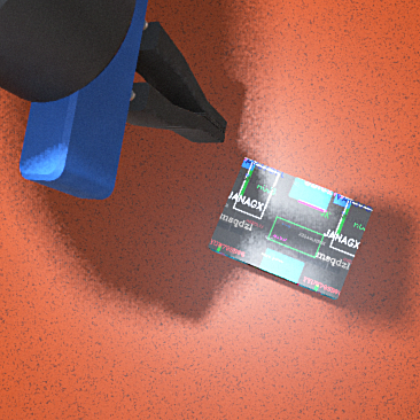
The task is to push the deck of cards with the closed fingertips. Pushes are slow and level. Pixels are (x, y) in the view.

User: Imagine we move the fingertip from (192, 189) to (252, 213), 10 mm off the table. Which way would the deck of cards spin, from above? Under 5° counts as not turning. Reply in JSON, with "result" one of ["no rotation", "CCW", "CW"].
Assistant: {"result": "no rotation"}
